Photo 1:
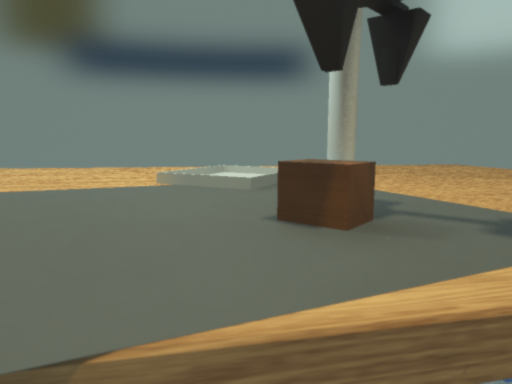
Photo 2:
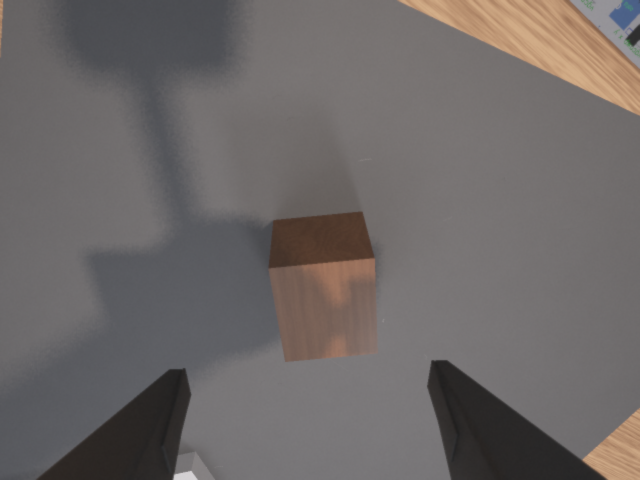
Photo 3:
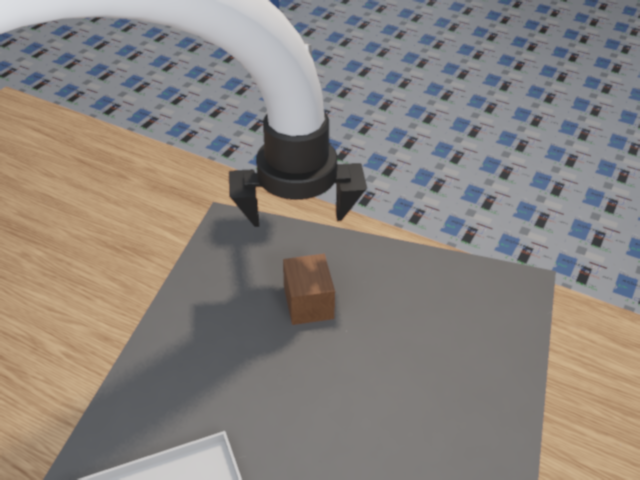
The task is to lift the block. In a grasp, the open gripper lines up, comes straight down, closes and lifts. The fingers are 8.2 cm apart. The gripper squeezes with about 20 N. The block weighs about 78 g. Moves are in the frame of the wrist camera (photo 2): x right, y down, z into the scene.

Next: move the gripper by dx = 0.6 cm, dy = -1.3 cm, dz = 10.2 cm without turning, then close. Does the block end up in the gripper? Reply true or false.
true

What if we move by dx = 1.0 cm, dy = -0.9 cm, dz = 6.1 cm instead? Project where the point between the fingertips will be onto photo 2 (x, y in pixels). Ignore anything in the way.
(332, 319)

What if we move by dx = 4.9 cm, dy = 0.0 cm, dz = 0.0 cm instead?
(453, 377)
